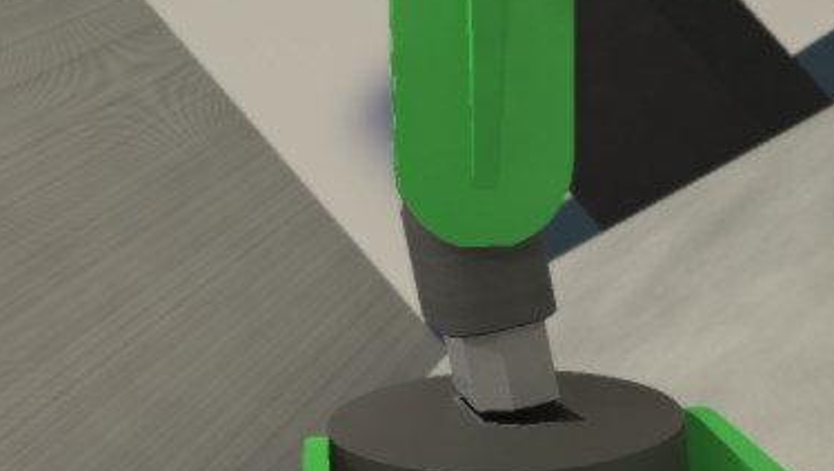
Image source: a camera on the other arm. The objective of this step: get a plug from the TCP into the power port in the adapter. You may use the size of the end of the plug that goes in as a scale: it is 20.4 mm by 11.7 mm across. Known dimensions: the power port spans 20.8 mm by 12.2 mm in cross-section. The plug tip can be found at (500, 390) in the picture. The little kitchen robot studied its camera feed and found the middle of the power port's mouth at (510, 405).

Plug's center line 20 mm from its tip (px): (475, 268)
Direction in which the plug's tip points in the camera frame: [0.21, 0.98, 0.06]

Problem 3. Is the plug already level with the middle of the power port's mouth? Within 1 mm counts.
Yes
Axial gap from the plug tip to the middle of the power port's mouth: 1 mm
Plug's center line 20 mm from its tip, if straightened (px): (489, 266)

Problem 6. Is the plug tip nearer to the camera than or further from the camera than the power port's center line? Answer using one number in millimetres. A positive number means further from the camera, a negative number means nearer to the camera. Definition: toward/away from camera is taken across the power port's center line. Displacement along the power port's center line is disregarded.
5

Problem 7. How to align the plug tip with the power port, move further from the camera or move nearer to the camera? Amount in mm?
Nearer, 5 mm

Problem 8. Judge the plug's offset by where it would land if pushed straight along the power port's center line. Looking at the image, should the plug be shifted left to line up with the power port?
No

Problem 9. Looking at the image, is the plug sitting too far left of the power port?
Yes

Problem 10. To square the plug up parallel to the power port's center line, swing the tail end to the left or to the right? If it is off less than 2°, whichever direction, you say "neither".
Right

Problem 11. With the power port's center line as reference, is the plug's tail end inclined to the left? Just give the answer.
Yes

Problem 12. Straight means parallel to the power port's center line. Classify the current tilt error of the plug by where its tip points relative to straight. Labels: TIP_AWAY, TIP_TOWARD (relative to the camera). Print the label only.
TIP_AWAY

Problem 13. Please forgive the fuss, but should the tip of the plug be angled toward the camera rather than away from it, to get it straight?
Yes
